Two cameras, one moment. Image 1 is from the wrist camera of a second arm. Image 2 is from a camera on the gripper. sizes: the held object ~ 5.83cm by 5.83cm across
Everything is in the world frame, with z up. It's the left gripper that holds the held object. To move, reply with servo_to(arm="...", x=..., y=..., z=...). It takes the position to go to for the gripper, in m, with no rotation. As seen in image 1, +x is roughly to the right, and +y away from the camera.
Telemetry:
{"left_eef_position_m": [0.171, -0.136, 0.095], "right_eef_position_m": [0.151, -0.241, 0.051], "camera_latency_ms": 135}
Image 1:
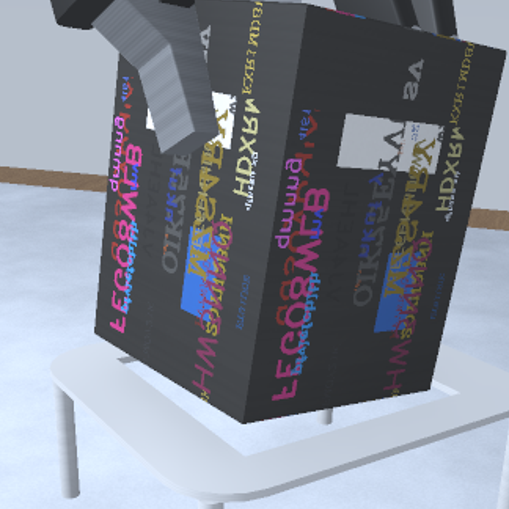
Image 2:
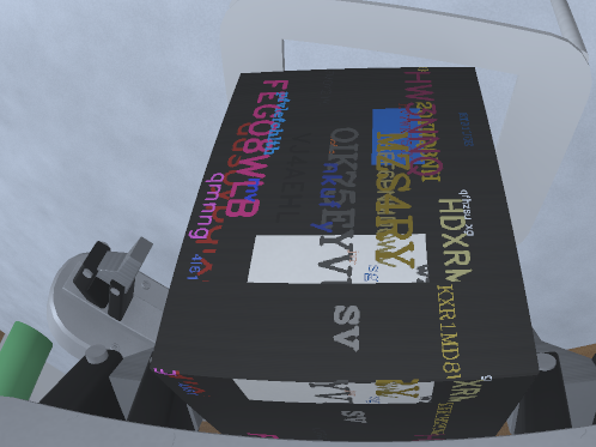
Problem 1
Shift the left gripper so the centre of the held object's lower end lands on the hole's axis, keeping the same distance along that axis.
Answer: servo_to(arm="left", x=0.177, y=-0.132, z=0.095)
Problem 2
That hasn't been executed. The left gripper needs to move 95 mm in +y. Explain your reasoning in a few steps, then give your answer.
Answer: Now at [0.171, -0.136, 0.095]
Move by [0.000, 0.095, 0.000]
x: 0.171 + 0.000 = 0.171
y: -0.136 + 0.095 = -0.041
z: 0.095 + 0.000 = 0.095
Final answer: servo_to(arm="left", x=0.171, y=-0.041, z=0.095)
